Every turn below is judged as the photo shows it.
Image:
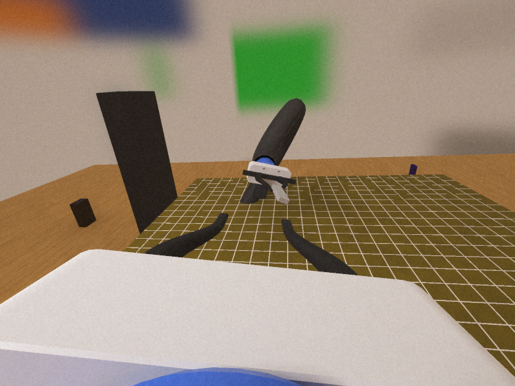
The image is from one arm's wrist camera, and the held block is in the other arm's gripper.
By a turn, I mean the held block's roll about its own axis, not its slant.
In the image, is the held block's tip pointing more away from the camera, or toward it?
Toward
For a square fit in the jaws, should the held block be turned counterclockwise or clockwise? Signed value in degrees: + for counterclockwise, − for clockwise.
+10
